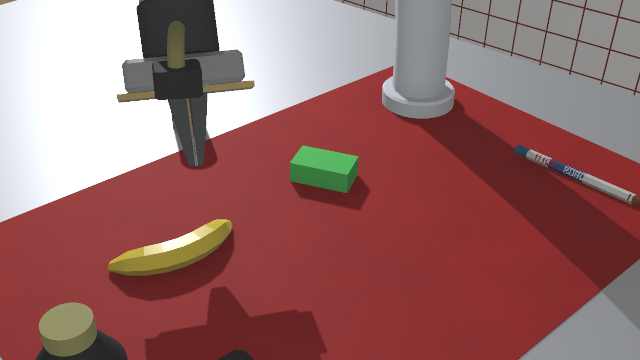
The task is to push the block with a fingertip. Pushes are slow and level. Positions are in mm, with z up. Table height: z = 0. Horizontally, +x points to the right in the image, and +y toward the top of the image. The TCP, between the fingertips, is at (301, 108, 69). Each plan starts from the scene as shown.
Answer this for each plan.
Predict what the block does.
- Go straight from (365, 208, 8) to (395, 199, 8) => It slides along with almost no turn.
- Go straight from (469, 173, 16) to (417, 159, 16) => It slides, and turns clockwise by about 45° (seen from above).
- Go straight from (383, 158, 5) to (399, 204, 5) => It slides, and turns clockwise by about 55° (seen from above).
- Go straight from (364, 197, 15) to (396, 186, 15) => It slides, and turns counterclockwise by about 15° (seen from above).
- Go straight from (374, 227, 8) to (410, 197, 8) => It slides along with almost no turn.
